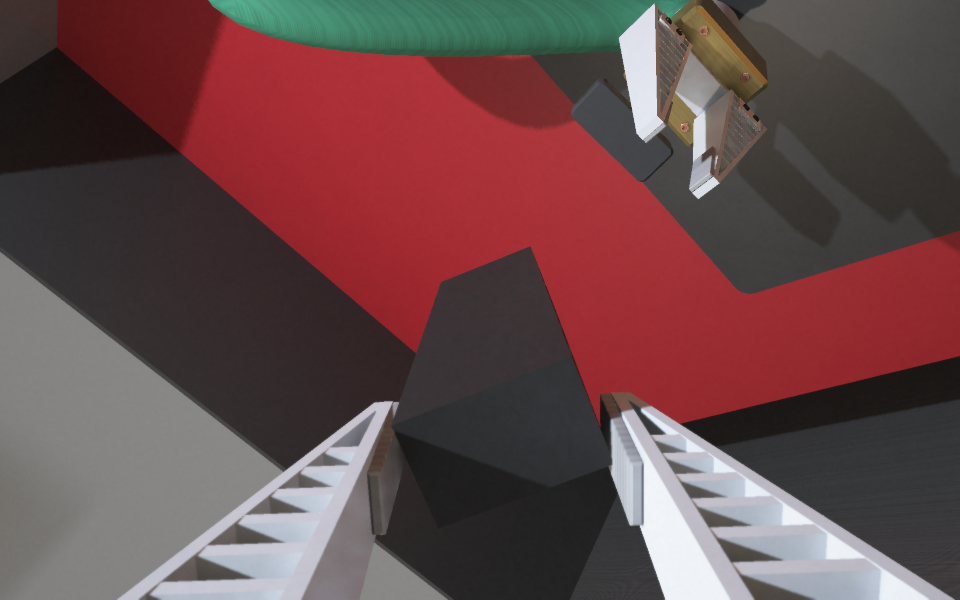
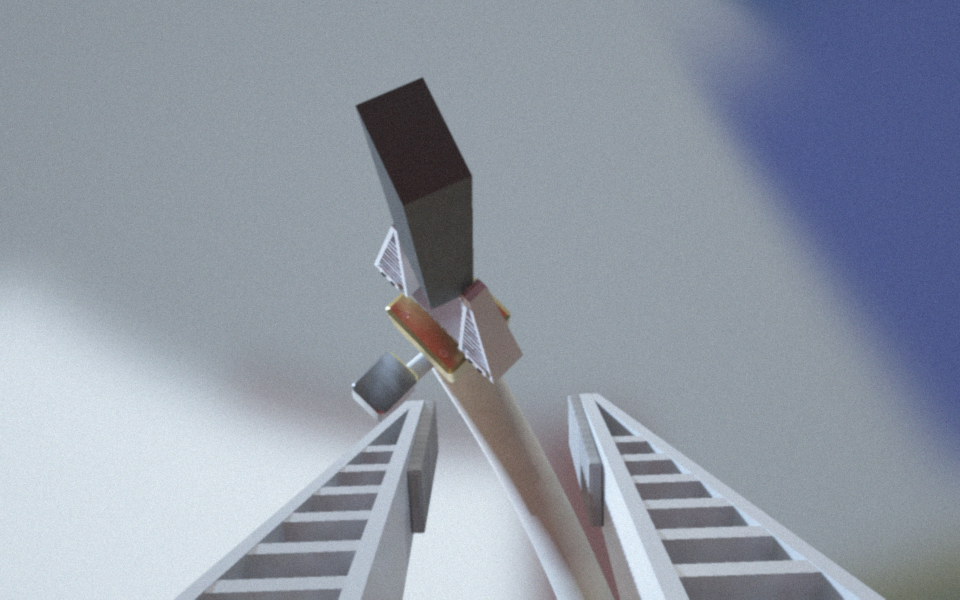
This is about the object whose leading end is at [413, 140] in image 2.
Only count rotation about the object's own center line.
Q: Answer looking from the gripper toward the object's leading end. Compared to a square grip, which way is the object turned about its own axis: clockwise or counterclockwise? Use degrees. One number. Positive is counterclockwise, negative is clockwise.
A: +20
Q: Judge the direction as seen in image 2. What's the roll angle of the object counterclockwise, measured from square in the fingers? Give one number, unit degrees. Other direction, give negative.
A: -20
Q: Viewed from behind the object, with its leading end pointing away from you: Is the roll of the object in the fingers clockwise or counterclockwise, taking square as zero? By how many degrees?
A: Counterclockwise, 20°
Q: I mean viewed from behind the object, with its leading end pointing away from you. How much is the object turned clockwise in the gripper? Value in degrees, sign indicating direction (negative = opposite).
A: -20
